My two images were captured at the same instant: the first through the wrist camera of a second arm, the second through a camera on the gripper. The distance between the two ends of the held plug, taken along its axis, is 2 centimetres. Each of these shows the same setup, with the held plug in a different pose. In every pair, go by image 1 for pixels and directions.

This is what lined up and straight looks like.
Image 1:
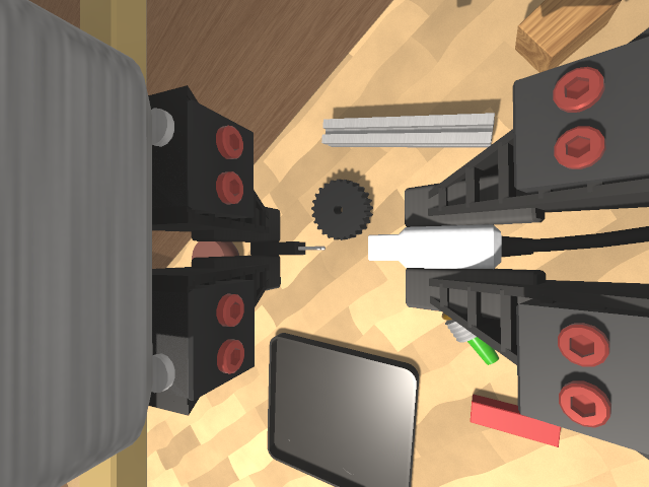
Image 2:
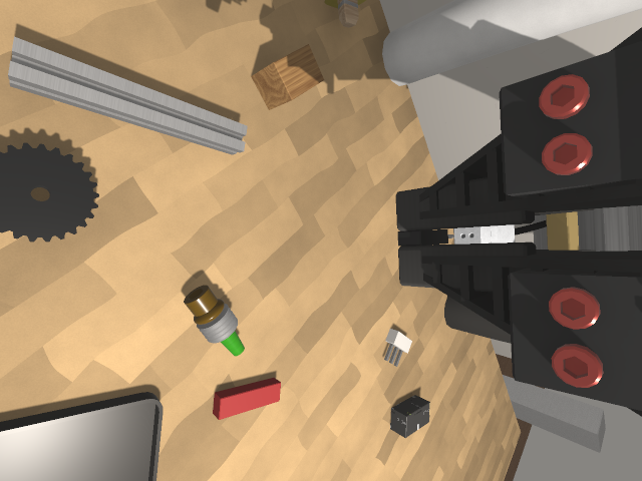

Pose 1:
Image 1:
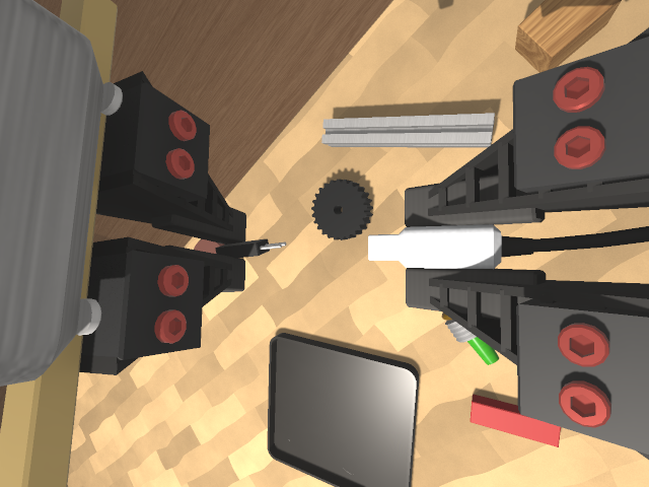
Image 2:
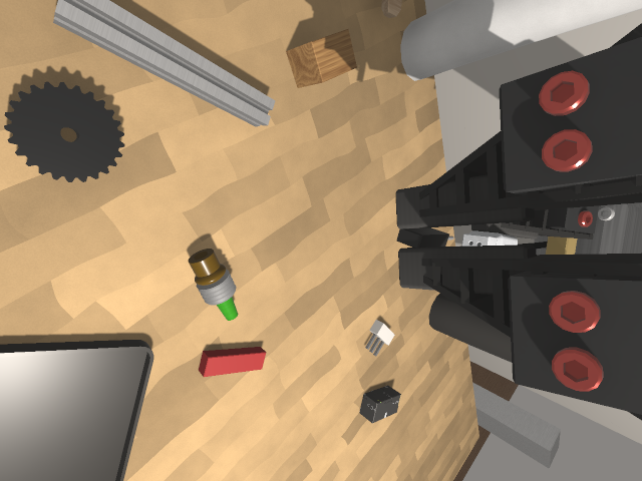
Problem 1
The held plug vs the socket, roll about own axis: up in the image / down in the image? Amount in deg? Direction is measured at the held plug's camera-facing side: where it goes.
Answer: 12.4 degrees down

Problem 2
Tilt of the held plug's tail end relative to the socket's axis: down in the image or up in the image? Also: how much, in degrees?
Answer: 4.8 degrees down

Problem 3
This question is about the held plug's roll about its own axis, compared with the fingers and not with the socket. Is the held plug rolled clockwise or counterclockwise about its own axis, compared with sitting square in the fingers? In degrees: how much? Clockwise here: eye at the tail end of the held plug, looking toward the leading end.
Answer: 21.2 degrees clockwise

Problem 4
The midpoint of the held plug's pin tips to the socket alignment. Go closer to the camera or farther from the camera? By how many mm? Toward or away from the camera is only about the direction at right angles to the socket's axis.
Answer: 1.4 mm farther

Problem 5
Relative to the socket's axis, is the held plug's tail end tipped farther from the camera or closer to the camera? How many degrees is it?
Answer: 0.2 degrees farther

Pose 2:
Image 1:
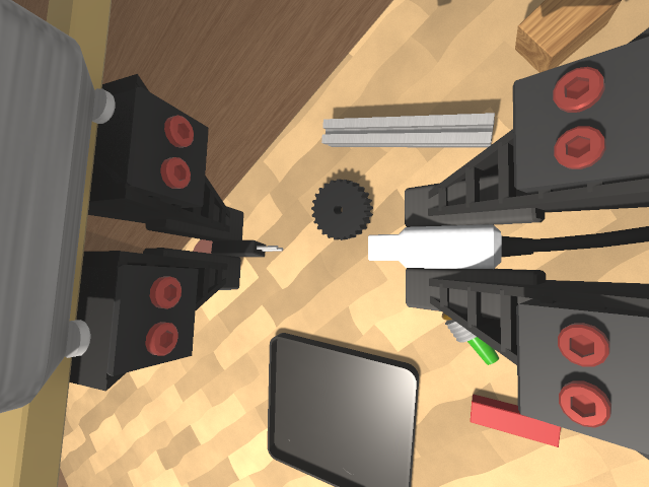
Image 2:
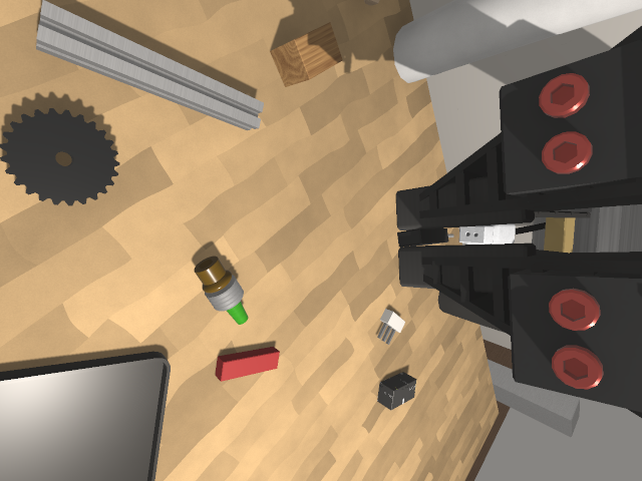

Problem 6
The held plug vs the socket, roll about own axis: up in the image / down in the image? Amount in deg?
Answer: 11.4 degrees up

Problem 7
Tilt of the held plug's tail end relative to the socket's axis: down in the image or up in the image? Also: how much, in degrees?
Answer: 0.0 degrees

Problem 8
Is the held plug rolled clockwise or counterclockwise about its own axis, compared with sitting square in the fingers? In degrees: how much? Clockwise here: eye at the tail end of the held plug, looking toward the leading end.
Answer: 5.5 degrees counterclockwise

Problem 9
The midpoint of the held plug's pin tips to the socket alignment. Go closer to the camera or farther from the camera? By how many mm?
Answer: 2.9 mm farther

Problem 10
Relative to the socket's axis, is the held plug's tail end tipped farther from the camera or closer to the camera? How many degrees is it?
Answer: 0.0 degrees

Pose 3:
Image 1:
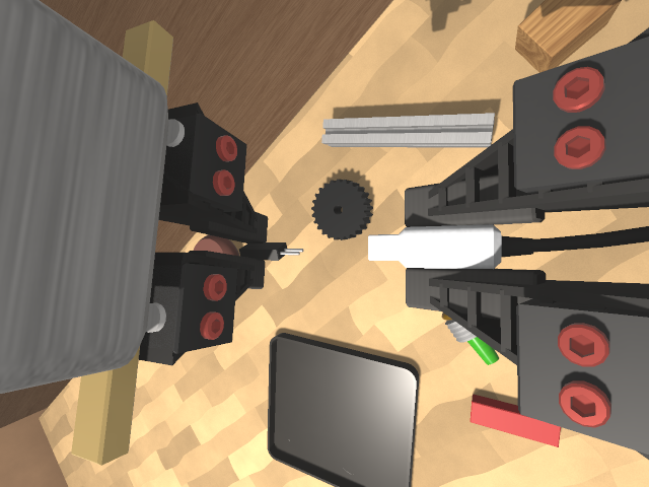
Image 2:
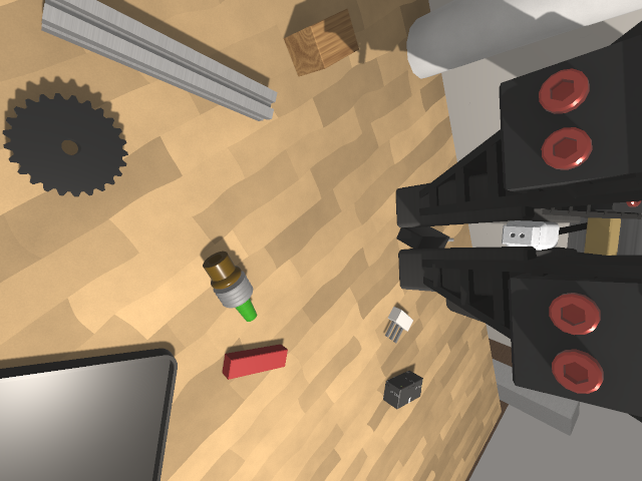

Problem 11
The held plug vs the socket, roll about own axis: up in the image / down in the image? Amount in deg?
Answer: 21.6 degrees down

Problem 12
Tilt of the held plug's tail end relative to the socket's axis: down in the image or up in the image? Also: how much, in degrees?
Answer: 1.2 degrees up

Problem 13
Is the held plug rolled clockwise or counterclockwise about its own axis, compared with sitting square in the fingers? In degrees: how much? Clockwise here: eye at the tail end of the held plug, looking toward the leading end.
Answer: 28.9 degrees clockwise

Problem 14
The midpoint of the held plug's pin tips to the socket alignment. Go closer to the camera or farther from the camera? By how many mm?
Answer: 10.2 mm closer

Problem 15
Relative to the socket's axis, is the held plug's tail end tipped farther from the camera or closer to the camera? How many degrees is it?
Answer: 0.2 degrees farther

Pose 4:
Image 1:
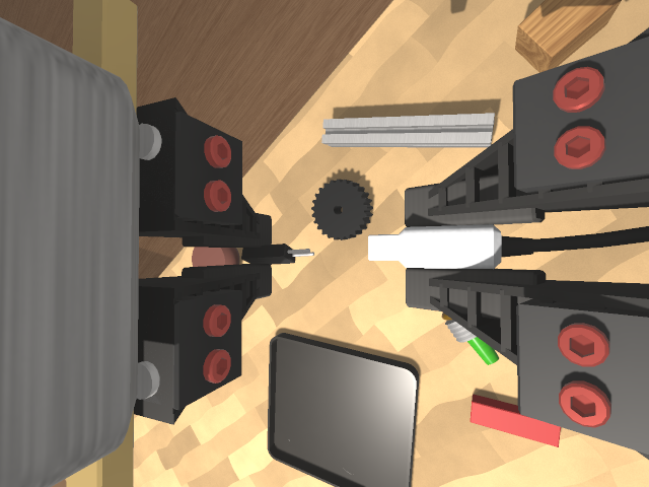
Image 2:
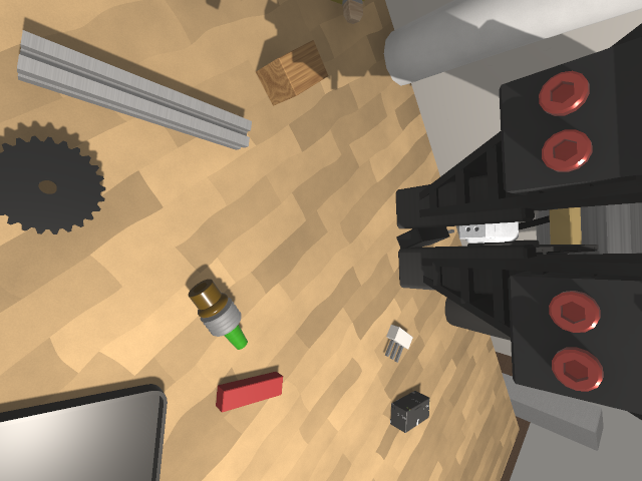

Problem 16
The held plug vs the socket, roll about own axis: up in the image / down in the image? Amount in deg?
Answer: 20.1 degrees up

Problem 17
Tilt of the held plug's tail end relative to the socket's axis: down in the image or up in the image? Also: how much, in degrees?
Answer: 3.3 degrees down

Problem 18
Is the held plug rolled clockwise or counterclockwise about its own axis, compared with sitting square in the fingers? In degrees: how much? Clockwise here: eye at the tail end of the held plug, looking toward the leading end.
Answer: 19.5 degrees counterclockwise

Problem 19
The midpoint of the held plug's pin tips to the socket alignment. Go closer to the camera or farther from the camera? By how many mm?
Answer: 0.0 mm

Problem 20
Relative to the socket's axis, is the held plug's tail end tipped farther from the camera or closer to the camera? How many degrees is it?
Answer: 0.9 degrees farther
